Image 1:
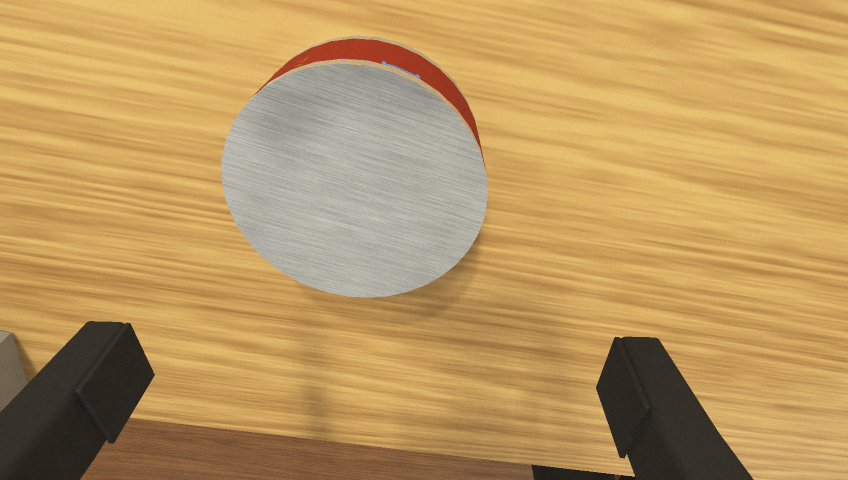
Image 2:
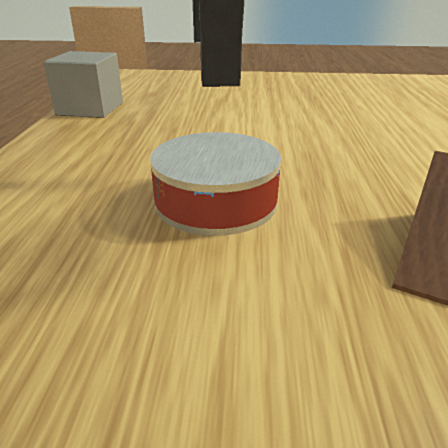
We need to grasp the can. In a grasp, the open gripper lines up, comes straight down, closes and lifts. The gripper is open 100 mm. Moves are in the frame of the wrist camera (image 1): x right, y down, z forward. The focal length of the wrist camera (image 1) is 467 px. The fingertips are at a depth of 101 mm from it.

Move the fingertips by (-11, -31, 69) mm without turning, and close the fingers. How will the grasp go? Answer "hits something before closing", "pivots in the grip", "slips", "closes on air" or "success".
success

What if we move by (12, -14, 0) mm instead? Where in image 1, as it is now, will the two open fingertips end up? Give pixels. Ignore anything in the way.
(199, 287) and (659, 300)

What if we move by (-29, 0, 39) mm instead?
(126, 319) and (459, 328)

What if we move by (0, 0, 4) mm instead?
(154, 345) and (597, 358)

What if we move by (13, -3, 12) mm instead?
(228, 327) and (641, 339)

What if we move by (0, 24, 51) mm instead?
(237, 386) and (544, 395)

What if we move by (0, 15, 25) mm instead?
(198, 383) and (569, 394)

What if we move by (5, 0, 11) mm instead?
(193, 338) and (608, 350)
